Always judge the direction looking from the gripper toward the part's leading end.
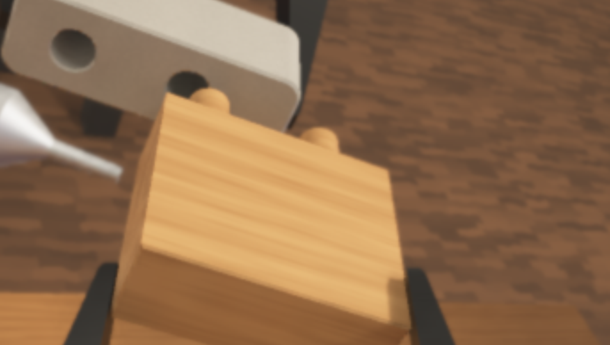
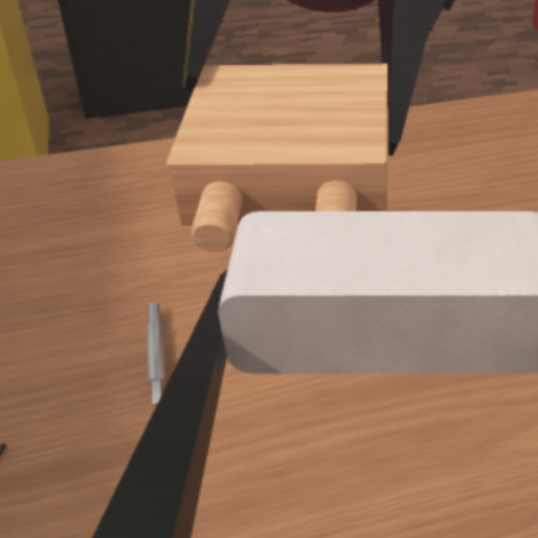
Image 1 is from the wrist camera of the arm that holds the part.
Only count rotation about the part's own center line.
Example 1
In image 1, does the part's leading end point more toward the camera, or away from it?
away
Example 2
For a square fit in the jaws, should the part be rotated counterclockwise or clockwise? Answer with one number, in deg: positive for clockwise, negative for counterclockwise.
-22
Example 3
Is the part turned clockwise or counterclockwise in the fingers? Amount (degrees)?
clockwise, 22°
